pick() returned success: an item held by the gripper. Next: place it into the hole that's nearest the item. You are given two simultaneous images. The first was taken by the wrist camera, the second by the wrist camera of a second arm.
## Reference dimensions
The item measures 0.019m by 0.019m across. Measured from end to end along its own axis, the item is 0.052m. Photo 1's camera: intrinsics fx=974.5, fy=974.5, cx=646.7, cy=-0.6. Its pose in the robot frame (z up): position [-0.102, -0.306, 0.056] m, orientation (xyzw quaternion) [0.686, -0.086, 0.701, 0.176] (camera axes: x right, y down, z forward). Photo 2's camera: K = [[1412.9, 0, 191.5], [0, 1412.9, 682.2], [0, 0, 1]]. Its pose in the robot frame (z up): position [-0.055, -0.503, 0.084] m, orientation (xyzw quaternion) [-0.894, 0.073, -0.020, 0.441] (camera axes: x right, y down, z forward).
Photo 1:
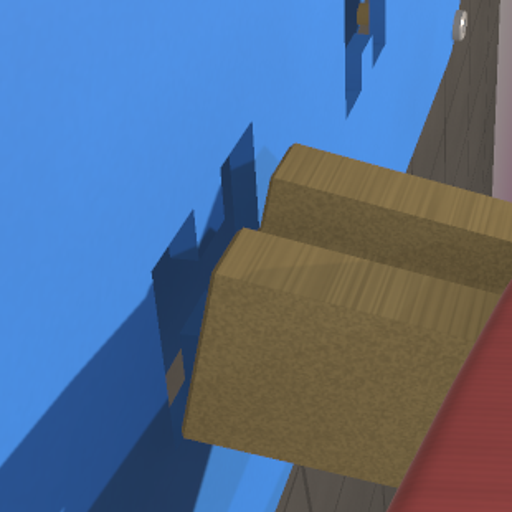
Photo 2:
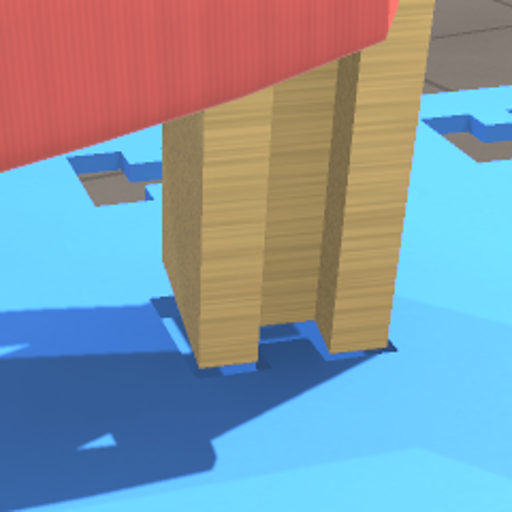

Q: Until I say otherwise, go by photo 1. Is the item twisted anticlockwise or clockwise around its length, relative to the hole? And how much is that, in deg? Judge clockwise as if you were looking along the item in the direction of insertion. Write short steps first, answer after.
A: Across its tip, its midline runs from (223, 352) to (254, 203)
Matched to the hole, that would run from (225, 348) to (252, 206)
So it's rolled about 3° clockwise
Answer: clockwise, 3°
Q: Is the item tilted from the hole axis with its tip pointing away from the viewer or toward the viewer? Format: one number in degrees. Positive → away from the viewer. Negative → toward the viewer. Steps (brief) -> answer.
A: If it were straight, the item would be seen about 73° from end-on
It's seen about 80° from end-on
Its rear end leans 80 - 73 = 7° away from the viewer, so its tip points toward the viewer
Answer: -7
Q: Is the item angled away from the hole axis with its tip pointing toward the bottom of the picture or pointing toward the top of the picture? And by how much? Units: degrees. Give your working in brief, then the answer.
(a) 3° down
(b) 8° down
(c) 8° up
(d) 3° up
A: Tip at (238, 281)
20 mm back along its center line: (449, 335)
If it were straight, that would be at (455, 304)
The difference has a component of 32.0 px toward the bottom of the picture
At about 11.29 px/mm, that's 32.0 / 11.29 = 2.8 mm
Its rear end leans asin(2.8 / 20) = 8° that way, so its tip points toward the top of the picture
Answer: c
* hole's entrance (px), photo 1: (215, 277)
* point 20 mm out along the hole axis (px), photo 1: (434, 300)
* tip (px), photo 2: (270, 306)
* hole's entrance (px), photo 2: (268, 323)
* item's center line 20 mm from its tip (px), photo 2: (282, 119)
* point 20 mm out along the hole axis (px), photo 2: (269, 124)
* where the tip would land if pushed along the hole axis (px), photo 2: (270, 324)
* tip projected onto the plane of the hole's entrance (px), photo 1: (216, 278)
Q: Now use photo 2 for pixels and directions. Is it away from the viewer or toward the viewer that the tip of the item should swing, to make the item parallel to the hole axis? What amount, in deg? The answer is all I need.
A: toward, 11°
